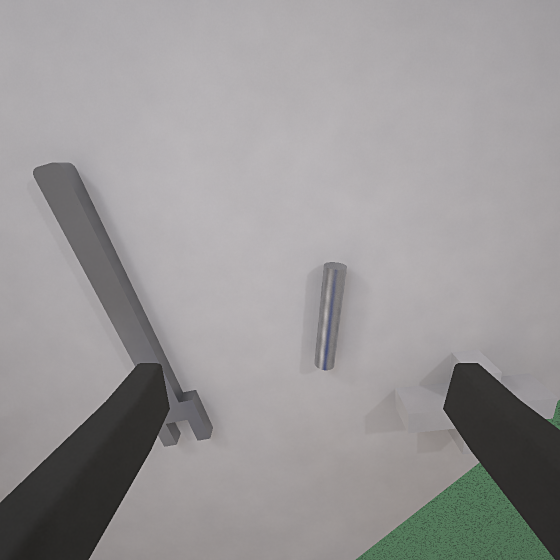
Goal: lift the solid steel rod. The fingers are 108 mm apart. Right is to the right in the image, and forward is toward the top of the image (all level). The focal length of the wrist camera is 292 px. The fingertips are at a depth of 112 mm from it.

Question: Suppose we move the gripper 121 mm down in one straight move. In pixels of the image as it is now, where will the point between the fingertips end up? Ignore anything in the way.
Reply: [293, 274]

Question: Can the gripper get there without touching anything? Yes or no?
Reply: Yes

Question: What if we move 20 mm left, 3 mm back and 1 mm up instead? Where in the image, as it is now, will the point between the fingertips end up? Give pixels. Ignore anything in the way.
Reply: [255, 396]

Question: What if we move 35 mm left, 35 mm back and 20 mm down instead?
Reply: [229, 415]
